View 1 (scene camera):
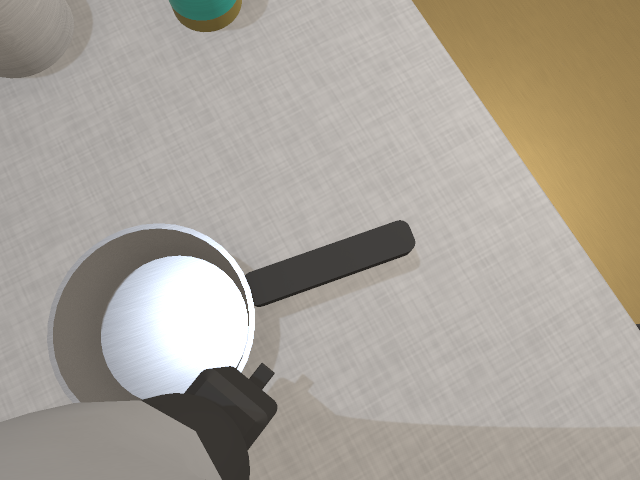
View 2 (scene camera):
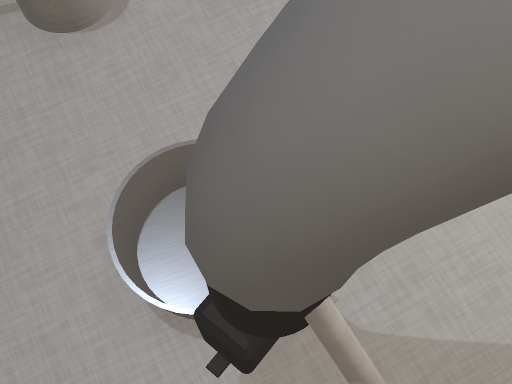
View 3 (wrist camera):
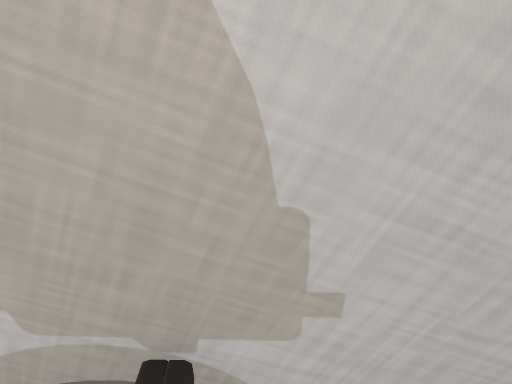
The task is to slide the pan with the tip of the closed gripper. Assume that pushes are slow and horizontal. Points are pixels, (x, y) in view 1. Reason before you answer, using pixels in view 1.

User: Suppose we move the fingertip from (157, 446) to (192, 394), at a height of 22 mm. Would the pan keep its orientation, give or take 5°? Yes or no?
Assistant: Center of mass: (178, 322)
Looking along the push, its line passes 35 mm right of the center of mass.
Pushing on the right turns it counterclockwise.
Answer: No
